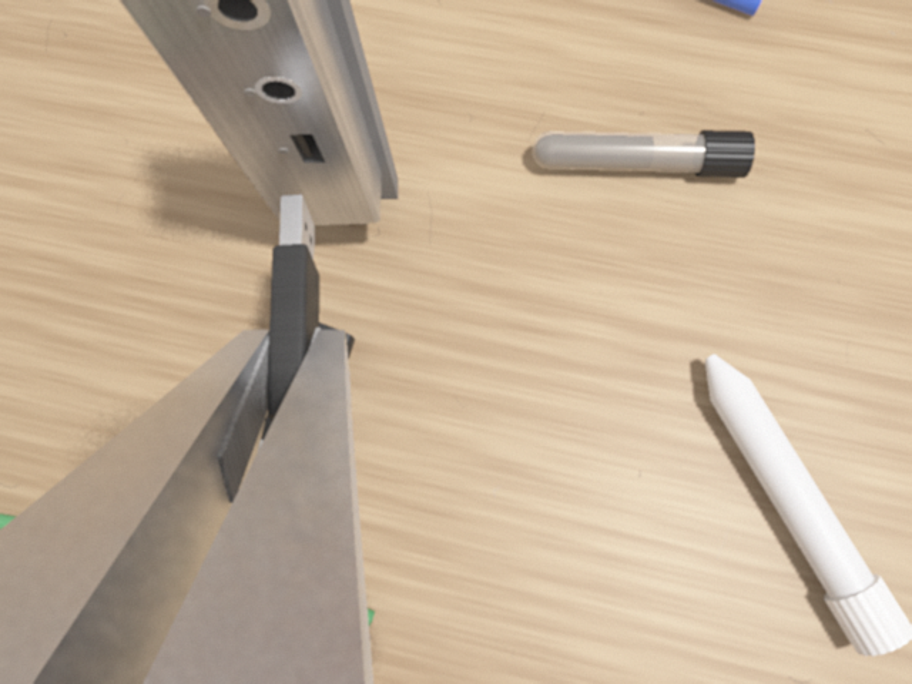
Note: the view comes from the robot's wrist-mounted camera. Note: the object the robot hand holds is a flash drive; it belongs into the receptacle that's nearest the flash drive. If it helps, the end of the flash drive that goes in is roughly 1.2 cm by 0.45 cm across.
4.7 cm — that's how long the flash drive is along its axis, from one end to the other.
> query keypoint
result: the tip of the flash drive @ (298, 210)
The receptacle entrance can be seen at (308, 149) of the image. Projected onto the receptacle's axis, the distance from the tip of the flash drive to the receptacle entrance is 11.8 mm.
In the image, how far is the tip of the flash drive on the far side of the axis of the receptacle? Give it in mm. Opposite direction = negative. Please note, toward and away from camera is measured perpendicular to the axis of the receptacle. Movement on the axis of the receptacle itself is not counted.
5.1
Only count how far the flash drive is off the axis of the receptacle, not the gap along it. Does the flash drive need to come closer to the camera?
Yes.
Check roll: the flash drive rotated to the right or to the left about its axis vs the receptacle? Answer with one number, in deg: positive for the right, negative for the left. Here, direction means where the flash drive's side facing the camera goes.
2
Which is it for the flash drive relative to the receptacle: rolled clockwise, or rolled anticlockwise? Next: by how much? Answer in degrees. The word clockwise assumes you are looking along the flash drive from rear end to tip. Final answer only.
clockwise, 2 deg
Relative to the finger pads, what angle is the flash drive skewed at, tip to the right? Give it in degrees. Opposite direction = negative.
-4
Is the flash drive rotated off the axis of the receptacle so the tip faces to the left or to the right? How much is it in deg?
left, 1 deg
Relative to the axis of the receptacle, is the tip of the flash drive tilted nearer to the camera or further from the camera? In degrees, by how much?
further, 10 deg
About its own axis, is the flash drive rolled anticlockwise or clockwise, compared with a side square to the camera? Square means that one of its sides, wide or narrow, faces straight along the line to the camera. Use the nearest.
anticlockwise
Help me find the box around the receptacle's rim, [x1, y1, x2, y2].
[288, 133, 325, 163]
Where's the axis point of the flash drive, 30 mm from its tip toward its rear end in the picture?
(295, 340)
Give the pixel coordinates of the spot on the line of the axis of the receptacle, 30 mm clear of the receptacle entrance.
(304, 285)
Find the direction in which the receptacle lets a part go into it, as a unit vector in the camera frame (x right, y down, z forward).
[-0.02, -0.97, 0.23]
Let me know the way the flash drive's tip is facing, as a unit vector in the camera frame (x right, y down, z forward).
[-0.07, -0.92, 0.38]
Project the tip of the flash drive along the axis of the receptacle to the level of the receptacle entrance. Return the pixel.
(299, 160)
